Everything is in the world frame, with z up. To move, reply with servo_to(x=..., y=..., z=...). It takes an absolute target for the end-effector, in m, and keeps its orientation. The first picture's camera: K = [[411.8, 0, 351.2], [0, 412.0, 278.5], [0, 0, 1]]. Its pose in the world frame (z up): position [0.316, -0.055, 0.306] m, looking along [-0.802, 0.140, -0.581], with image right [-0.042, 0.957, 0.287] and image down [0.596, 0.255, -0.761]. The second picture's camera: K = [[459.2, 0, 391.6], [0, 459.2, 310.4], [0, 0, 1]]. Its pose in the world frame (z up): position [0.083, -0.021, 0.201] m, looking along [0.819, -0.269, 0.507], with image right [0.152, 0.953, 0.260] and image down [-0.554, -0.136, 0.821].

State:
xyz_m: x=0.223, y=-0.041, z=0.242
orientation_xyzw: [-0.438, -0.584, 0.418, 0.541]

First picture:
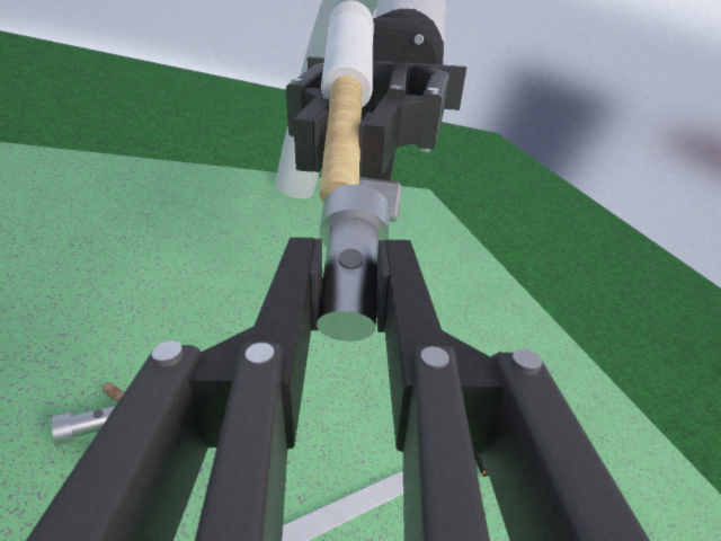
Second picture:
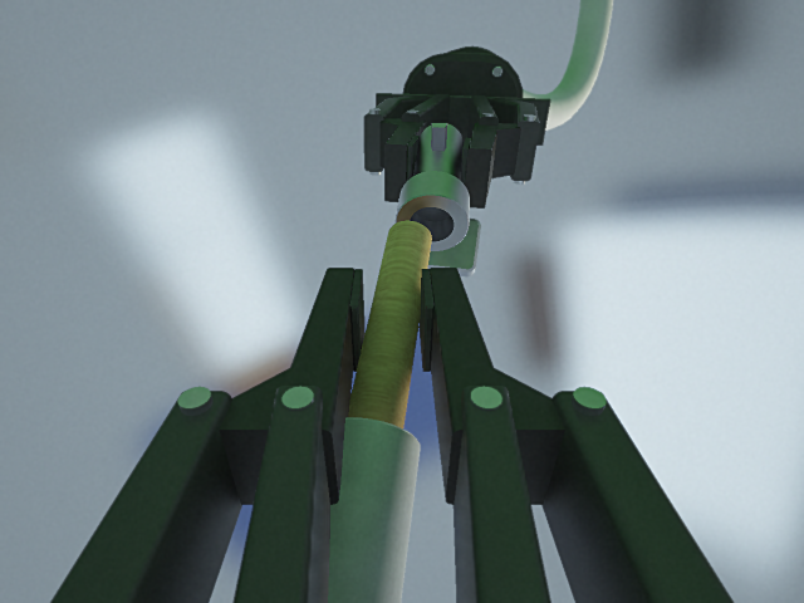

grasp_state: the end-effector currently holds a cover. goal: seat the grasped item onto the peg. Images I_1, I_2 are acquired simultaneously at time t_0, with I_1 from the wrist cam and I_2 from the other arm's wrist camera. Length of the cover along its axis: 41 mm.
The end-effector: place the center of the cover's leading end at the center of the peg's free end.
servo_to(x=0.219, y=-0.047, z=0.243)

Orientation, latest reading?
[-0.438, -0.584, 0.418, 0.541]
